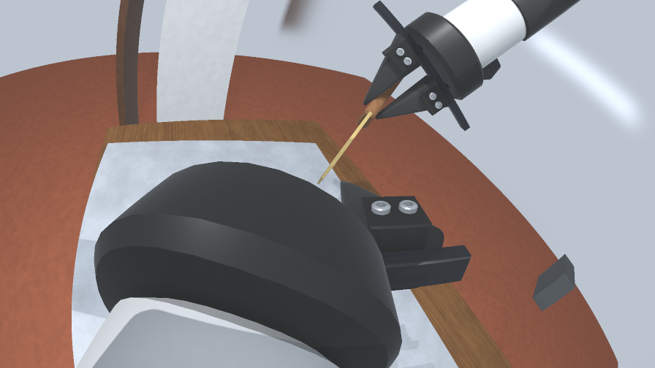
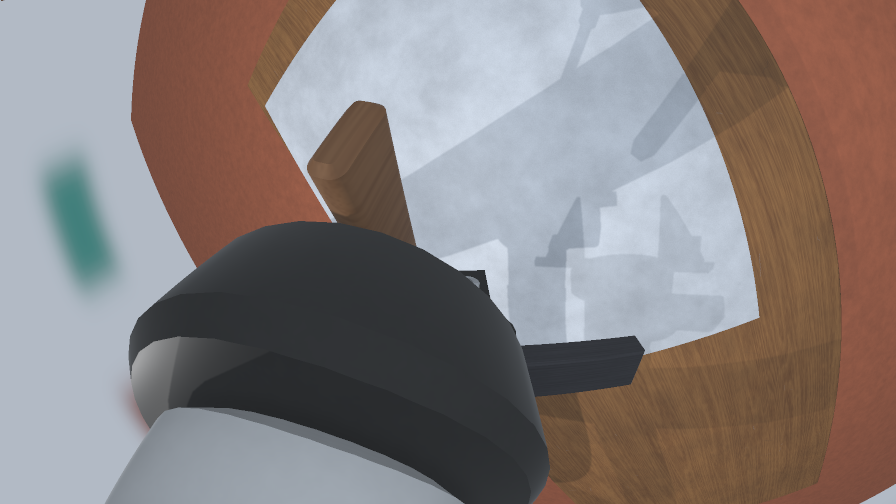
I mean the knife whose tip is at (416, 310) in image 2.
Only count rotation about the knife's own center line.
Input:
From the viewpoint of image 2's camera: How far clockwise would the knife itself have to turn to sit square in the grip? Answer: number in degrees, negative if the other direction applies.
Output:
-20

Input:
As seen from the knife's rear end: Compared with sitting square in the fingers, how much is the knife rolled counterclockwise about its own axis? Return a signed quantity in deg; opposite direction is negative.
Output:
-20

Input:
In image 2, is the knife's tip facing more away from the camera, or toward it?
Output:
Away
